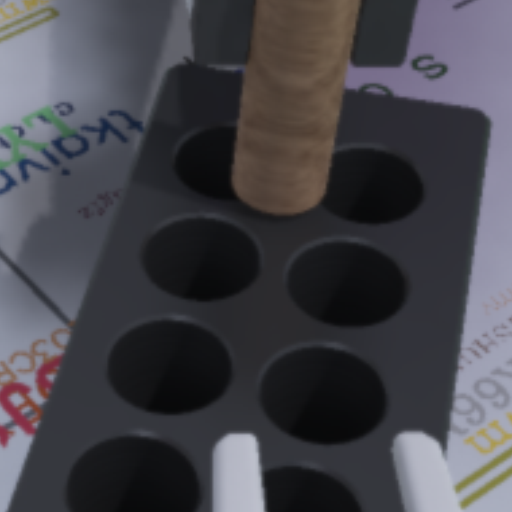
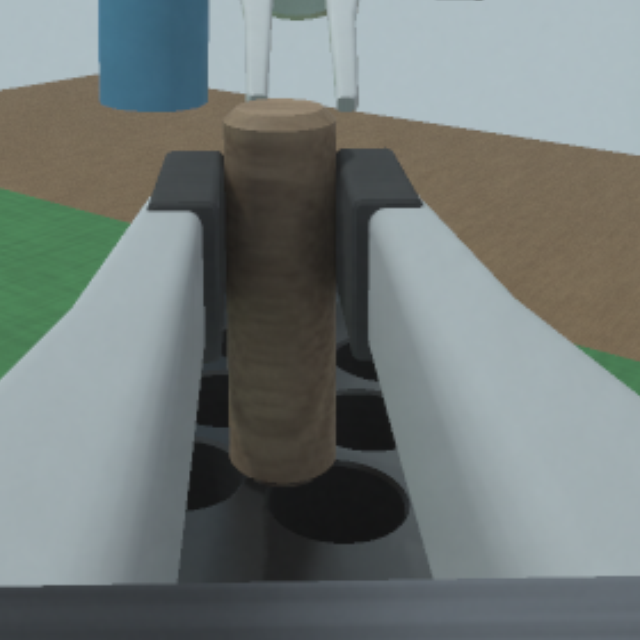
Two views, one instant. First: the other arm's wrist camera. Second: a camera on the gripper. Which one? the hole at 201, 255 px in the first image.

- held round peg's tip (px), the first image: (277, 189)
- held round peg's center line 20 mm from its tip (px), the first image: (291, 97)
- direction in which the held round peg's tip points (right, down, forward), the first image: [-0.04, 0.63, 0.77]
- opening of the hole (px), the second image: (364, 418)
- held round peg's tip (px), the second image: (282, 464)
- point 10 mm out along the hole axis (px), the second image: (367, 361)
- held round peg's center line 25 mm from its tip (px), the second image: (281, 306)
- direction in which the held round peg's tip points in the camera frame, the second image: [0.01, 0.98, 0.18]
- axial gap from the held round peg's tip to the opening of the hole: 0.4 mm
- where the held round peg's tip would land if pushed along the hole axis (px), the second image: (282, 466)
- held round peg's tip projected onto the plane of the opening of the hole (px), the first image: (277, 191)

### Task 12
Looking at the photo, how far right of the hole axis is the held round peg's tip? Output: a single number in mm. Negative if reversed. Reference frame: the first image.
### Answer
11.7

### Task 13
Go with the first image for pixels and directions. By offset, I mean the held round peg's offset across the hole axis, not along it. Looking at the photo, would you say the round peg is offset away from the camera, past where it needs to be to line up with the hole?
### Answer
Yes

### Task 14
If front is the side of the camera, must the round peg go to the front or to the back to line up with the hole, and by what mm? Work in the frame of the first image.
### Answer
To the front, 16.7 mm.

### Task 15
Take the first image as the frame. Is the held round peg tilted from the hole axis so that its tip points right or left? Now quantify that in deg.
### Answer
2° left

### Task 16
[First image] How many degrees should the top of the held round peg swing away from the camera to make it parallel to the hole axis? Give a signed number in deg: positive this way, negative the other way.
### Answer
0
